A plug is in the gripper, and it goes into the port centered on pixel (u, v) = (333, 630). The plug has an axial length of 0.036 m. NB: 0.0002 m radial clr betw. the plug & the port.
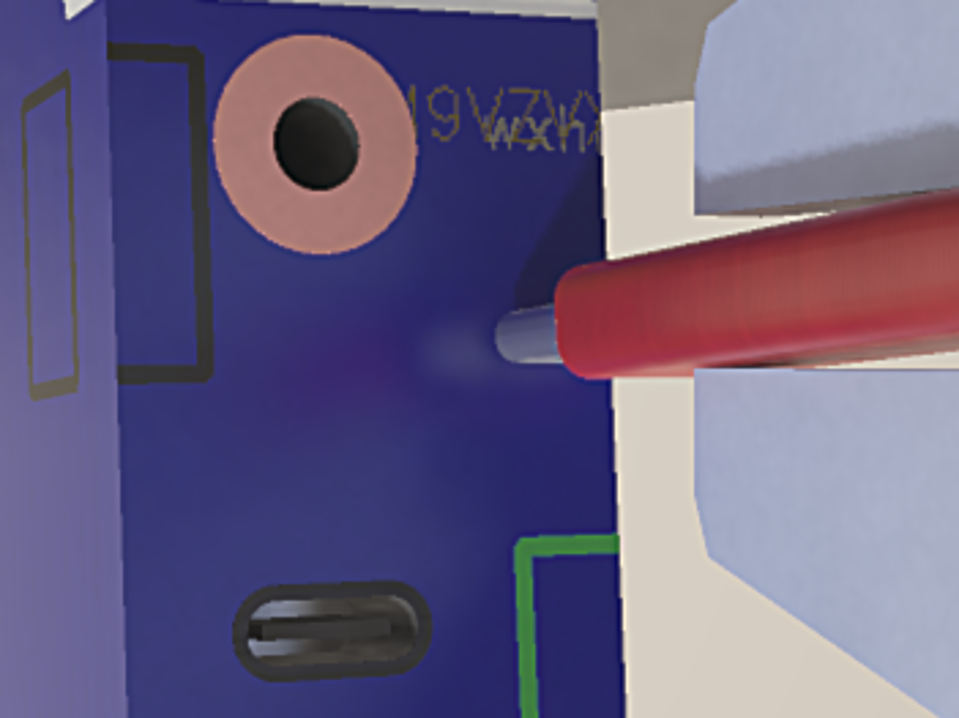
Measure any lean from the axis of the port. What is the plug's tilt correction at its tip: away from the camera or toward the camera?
The tip needs 4° away from the camera.

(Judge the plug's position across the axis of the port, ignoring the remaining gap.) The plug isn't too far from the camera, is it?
Yes, it is.

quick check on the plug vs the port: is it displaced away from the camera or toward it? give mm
away from the camera, 13.1 mm

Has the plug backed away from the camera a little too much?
Yes

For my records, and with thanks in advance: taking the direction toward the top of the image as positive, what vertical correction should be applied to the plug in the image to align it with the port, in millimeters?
-13.5 mm

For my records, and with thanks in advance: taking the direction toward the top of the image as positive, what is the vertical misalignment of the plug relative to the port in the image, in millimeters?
+13.5 mm

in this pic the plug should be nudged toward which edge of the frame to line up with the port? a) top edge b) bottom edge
b
